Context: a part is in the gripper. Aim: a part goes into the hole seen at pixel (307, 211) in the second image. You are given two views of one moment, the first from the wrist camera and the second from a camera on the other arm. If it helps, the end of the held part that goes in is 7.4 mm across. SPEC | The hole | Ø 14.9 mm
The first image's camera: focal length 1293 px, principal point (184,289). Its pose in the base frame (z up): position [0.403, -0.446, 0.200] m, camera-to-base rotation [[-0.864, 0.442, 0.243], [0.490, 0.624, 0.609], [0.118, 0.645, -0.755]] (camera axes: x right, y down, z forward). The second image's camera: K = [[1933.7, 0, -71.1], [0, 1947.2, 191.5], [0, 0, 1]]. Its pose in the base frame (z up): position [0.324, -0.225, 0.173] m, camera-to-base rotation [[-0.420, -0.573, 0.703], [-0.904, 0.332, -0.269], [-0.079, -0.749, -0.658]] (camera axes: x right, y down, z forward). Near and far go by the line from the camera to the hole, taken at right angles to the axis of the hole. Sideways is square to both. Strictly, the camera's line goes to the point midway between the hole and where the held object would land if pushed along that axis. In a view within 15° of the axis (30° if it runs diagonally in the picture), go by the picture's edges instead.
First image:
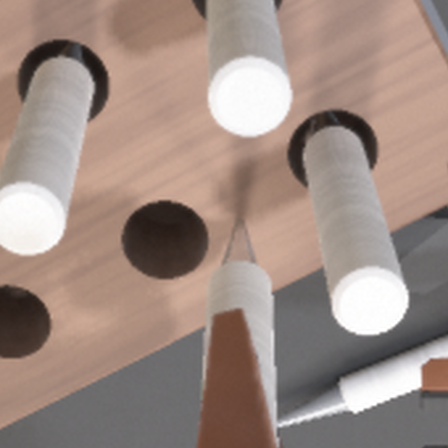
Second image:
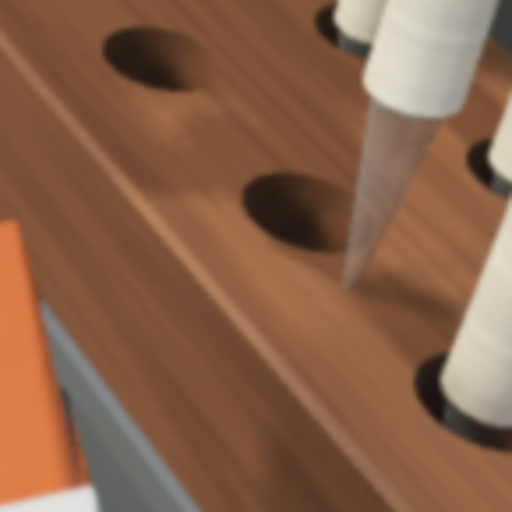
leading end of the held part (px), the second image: (350,285)
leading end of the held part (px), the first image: (240,222)
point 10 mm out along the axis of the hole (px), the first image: (163,267)
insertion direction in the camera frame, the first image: [0.01, -0.47, 0.88]
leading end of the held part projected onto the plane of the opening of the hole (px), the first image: (240,221)
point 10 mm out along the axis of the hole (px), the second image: (331,136)
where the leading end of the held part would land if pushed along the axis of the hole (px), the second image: (349,287)
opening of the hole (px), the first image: (165,240)
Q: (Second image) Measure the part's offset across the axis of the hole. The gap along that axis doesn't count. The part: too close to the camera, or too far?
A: Too close
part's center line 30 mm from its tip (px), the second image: (431,34)
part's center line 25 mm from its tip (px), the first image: (239,293)
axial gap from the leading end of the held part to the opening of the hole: 0.2 mm
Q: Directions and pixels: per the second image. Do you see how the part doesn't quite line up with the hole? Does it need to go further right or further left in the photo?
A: It needs to go further left.
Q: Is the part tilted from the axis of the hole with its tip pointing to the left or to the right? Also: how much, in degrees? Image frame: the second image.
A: right, 1°
